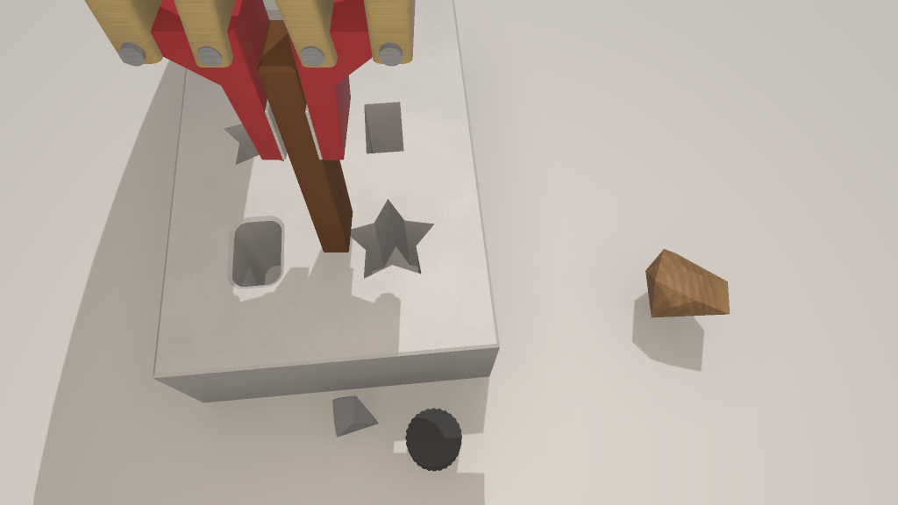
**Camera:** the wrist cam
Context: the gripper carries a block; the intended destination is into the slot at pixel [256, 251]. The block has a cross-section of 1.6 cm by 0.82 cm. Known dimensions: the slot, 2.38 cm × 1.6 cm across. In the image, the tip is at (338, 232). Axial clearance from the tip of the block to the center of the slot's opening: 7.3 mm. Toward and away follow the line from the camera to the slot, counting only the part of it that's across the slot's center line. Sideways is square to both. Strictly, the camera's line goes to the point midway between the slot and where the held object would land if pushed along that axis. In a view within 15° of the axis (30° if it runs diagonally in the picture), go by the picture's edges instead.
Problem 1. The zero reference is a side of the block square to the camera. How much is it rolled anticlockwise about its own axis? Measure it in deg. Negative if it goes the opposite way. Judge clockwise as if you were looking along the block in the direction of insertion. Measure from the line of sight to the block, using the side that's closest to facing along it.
-19.3
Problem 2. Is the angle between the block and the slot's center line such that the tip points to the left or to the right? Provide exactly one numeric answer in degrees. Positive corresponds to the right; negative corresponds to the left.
-2.4
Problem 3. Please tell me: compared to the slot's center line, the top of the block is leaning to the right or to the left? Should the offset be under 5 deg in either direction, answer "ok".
ok
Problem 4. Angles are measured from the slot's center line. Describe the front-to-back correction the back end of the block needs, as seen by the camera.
Leaning toward the camera
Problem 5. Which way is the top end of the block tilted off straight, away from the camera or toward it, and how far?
Away from the camera, 5.6 degrees
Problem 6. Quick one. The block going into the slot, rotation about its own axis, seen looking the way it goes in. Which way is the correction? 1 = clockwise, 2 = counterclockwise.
2
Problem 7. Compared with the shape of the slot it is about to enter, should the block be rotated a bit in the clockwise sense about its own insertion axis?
No
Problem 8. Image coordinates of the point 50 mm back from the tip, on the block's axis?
(307, 129)
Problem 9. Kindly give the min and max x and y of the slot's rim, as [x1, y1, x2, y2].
[231, 219, 280, 285]
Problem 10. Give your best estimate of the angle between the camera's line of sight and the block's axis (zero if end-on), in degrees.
33.3 deg
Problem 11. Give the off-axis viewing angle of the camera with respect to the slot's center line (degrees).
29.2 deg
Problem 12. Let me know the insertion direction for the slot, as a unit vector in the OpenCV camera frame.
[-0.01, 0.41, 0.91]
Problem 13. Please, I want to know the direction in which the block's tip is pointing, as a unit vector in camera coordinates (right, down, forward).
[0.00, 0.50, 0.87]
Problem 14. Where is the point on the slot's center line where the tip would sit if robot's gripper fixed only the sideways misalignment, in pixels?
(249, 242)
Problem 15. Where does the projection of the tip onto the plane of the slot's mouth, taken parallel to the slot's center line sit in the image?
(342, 241)
